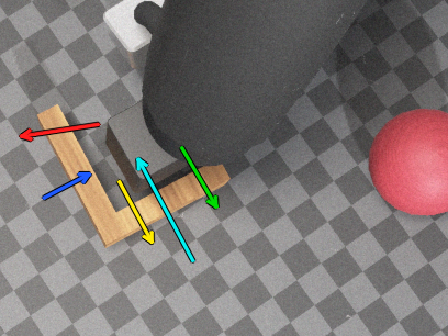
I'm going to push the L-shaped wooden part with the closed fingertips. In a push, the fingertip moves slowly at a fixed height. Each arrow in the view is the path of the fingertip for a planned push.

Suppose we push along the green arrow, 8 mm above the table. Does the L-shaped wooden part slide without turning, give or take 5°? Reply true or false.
false
